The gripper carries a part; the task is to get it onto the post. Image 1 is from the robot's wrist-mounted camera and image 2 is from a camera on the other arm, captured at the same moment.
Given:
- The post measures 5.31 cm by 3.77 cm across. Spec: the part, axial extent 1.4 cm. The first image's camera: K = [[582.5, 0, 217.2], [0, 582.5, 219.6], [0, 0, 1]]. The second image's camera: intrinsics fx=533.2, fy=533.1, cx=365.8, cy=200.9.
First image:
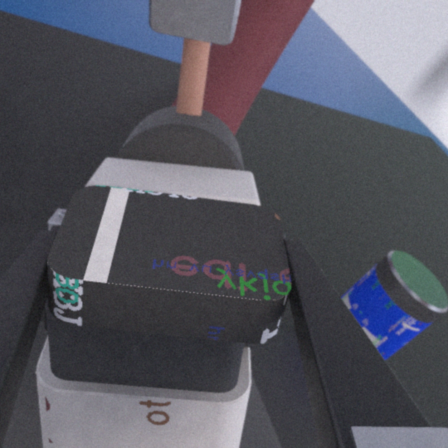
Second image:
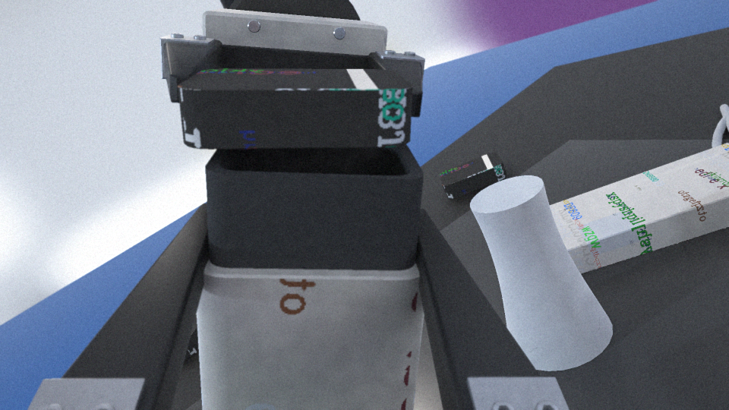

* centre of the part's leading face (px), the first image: (169, 279)
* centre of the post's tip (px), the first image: (154, 274)
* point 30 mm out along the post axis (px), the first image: (159, 181)
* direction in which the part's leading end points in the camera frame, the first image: [-0.15, 0.83, 0.54]
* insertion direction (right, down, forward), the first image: [-0.10, 0.84, 0.54]
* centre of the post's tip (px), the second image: (317, 154)
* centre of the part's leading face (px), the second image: (300, 129)
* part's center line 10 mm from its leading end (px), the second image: (299, 93)
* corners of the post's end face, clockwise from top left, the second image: (227, 134), (404, 141), (428, 179), (200, 172)
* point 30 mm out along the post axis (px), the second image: (320, 37)
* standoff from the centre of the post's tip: 5 mm
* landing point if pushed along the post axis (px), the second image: (300, 146)
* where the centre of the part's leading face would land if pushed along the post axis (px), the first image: (168, 294)
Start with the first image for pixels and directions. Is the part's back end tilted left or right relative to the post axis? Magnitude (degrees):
3° right
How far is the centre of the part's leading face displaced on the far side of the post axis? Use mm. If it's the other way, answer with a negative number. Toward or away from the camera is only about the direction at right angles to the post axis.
-8
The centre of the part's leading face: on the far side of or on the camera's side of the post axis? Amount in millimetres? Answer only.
8 mm to the camera's side
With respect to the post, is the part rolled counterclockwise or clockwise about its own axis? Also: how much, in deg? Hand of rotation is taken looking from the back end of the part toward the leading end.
1° counterclockwise
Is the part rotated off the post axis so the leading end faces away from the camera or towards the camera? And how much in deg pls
0°
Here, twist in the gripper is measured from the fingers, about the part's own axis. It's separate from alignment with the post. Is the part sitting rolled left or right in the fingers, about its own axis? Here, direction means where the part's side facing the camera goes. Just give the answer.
left
